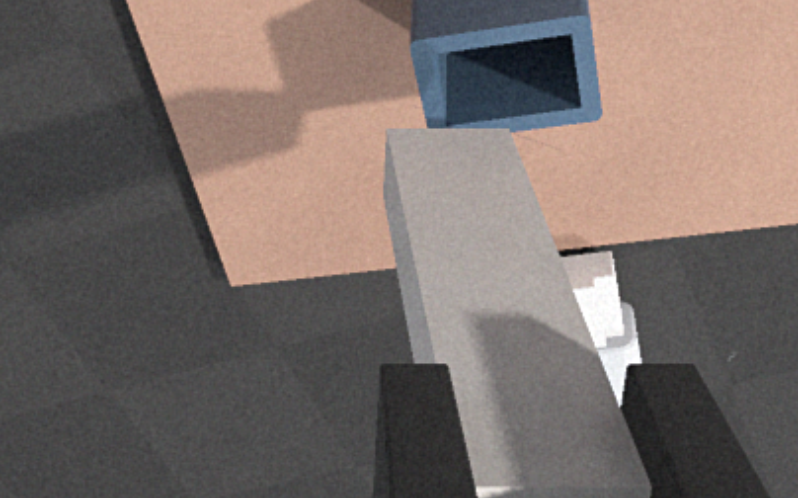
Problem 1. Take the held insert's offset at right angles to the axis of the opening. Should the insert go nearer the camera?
Yes

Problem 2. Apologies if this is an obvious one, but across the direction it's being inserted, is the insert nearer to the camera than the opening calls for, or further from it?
further

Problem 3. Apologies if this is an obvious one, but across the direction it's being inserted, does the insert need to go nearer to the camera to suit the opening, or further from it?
nearer

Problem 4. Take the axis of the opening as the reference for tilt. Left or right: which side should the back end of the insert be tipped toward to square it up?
Left

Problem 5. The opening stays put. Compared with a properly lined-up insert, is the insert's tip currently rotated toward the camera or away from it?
The tip is rotated 13° away from the camera.

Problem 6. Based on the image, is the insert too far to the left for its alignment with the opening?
Yes

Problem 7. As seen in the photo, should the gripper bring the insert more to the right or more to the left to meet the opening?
It should bring it more to the right.

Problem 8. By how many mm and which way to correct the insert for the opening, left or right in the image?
8.6 mm right

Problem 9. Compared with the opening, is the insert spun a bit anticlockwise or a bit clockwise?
clockwise
